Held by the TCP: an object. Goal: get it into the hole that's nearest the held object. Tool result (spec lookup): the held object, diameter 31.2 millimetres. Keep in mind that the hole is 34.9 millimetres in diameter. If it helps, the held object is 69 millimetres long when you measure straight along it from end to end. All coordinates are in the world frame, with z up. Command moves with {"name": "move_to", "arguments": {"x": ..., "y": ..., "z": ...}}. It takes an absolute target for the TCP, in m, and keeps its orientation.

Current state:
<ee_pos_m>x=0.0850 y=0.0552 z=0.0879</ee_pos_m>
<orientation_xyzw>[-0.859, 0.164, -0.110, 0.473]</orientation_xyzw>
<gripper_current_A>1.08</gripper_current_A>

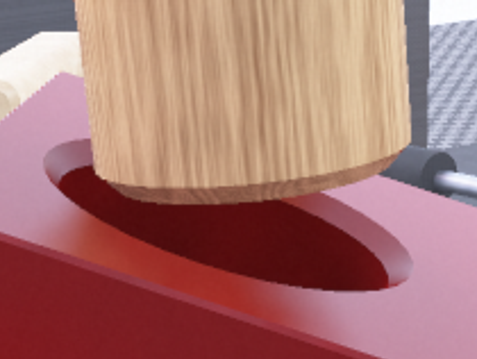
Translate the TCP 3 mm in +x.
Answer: {"name": "move_to", "arguments": {"x": 0.0880, "y": 0.0552, "z": 0.0879}}

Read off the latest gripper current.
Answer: 1.08 A
